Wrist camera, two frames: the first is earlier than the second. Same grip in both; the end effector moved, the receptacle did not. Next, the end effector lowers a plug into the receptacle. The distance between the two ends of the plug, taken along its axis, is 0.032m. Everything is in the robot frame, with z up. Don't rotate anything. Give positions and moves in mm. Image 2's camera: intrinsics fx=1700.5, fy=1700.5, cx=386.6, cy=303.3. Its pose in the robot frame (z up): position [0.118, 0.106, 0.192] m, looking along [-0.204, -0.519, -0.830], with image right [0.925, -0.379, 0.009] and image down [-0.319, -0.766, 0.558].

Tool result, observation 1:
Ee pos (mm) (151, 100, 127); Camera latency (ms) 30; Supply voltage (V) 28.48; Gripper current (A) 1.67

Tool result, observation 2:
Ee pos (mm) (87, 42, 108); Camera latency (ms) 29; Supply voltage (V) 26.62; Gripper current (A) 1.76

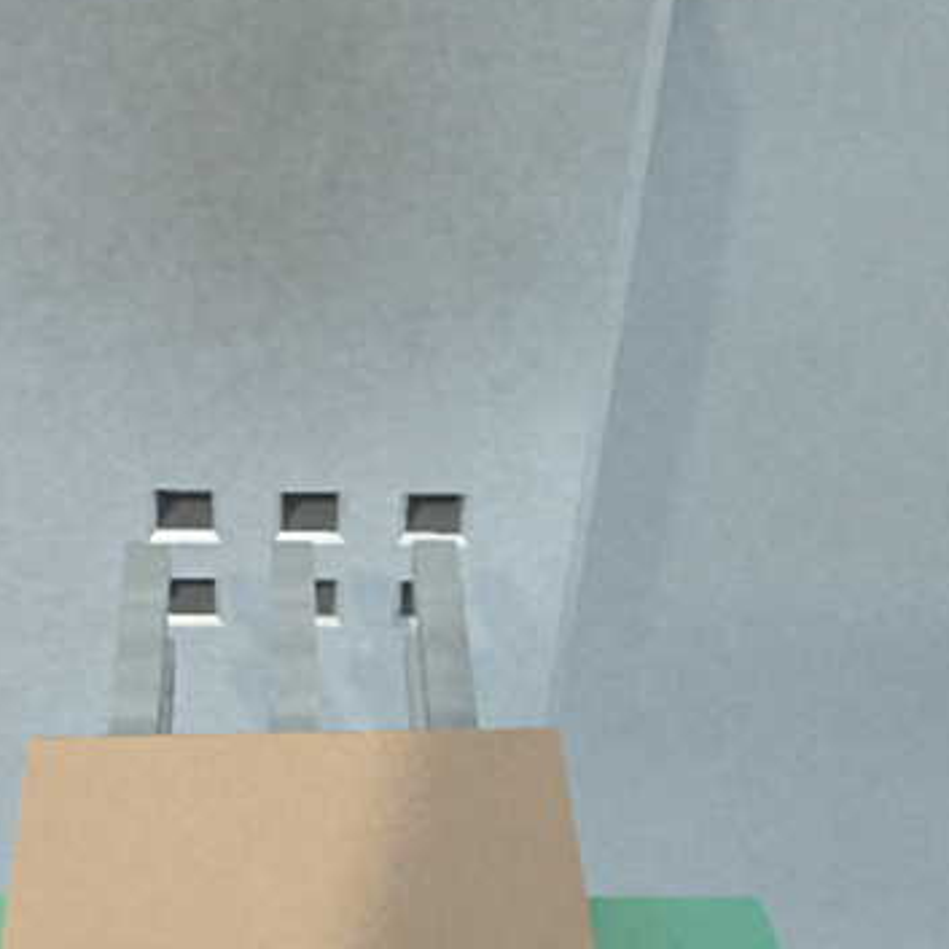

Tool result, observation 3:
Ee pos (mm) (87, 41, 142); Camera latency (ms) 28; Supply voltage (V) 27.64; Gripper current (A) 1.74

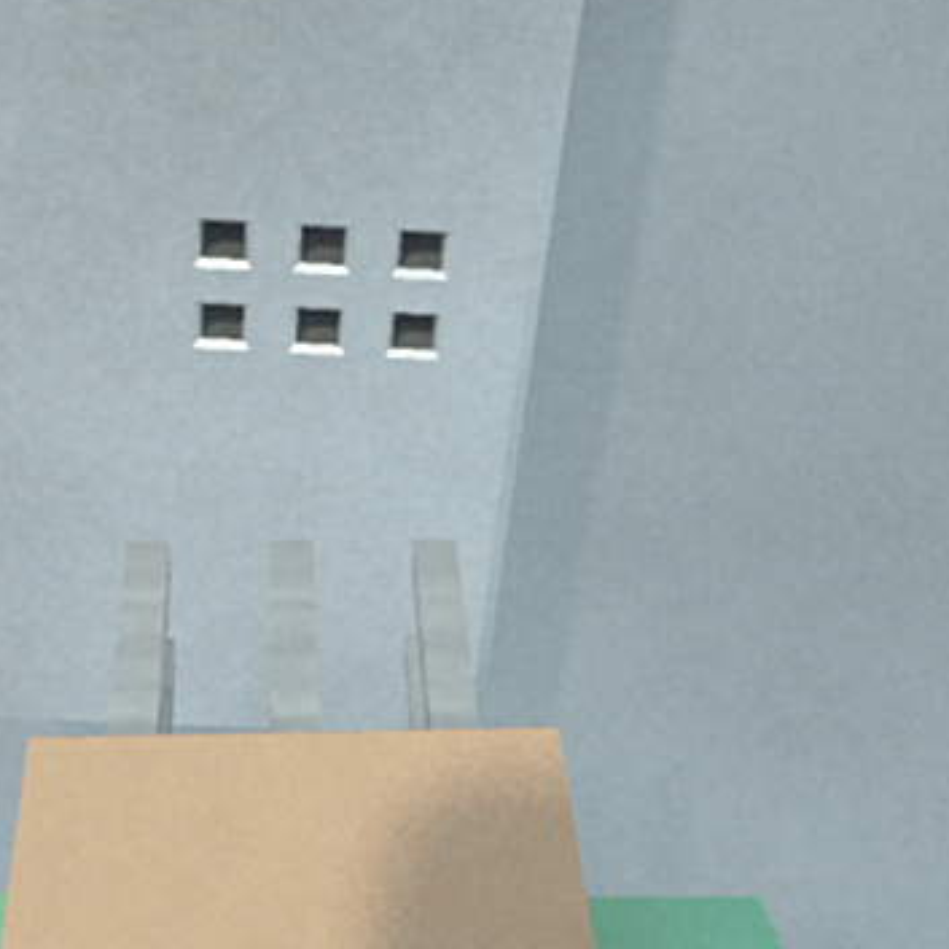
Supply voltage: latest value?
27.64 V

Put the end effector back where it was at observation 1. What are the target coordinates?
(151, 100, 127)

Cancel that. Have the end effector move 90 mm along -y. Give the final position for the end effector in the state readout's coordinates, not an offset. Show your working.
Now at (87, 41, 142)
Move by (0, -90, 0)
x: 87 + 0 = 87
y: 41 - 90 = -49
z: 142 + 0 = 142
Answer: (87, -49, 142)
